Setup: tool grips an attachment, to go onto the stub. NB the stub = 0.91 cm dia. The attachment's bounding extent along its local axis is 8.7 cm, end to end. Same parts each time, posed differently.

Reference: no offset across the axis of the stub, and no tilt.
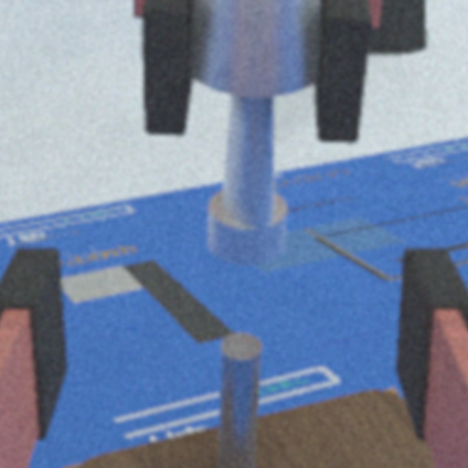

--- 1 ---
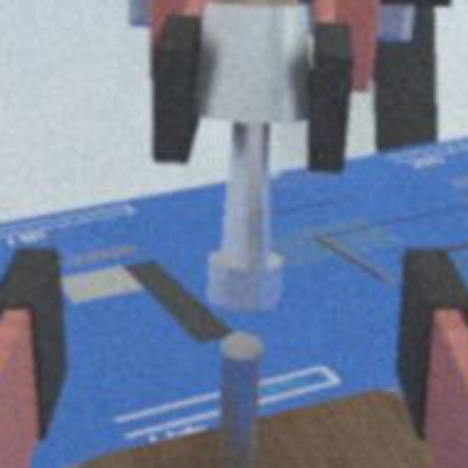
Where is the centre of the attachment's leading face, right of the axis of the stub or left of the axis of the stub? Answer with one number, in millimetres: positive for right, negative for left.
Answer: 0.0

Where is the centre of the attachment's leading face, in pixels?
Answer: (243, 299)

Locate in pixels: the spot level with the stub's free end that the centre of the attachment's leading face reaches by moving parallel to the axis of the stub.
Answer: (241, 342)

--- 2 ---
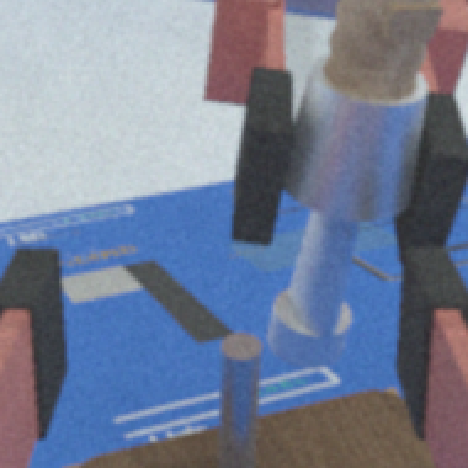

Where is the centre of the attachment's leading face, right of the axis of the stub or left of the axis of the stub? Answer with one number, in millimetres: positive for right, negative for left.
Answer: +13.6

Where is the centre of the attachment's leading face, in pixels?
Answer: (304, 343)

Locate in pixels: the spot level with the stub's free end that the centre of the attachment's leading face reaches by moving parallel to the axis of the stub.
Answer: (301, 381)

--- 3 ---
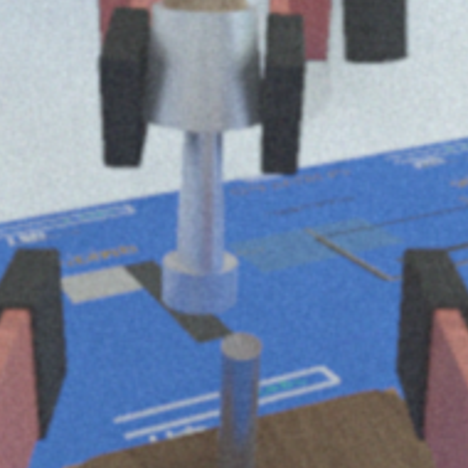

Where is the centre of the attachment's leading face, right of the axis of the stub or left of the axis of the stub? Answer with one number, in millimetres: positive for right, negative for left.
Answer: -9.5

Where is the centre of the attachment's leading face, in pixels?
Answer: (199, 300)

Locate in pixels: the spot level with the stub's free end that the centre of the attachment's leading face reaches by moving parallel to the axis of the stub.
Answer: (198, 343)

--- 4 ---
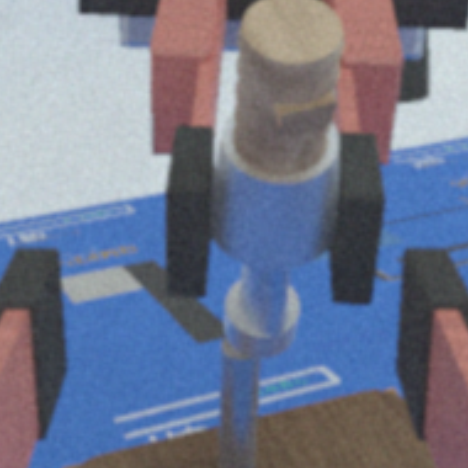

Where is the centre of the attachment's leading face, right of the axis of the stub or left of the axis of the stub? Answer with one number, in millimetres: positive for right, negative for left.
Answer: +3.9

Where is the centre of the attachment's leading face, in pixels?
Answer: (260, 327)

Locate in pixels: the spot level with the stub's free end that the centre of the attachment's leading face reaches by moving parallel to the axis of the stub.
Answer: (259, 345)
